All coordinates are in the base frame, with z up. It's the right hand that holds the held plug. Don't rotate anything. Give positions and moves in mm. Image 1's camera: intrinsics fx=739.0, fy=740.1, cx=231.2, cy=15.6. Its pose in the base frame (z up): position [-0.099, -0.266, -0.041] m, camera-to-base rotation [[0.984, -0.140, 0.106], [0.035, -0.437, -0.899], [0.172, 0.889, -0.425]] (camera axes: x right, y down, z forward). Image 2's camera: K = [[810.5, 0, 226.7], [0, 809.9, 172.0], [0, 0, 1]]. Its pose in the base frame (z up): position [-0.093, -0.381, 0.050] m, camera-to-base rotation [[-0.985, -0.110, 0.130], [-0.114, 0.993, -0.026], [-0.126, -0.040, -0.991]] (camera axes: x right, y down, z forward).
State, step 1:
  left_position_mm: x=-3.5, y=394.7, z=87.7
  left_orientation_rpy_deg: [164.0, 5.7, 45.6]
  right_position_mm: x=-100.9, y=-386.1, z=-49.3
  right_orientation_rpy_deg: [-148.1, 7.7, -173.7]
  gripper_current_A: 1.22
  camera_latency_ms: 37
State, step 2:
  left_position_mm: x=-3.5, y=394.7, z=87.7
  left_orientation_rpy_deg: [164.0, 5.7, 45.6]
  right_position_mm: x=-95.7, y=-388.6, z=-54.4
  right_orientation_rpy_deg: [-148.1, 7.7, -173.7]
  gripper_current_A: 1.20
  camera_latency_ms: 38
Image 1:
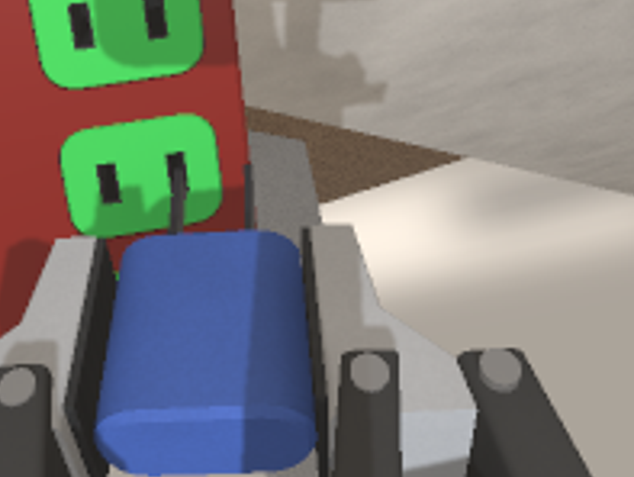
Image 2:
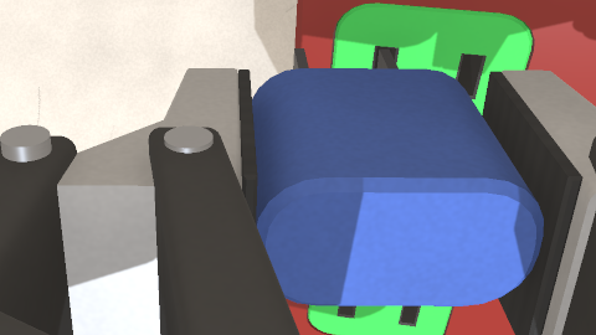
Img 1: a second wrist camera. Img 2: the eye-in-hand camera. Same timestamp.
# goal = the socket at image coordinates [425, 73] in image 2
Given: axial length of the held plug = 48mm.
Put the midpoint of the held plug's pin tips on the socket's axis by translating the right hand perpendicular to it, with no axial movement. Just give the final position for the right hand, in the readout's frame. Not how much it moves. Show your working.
Now at x=-95.7, y=-388.6, z=-54.4
Move by x=-13.0, y=0.7, z=-0.8
x: -95.7 - 13.0 = -108.7
y: -388.6 + 0.7 = -387.9
z: -54.4 - 0.8 = -55.2
Answer: x=-108.7, y=-387.9, z=-55.2
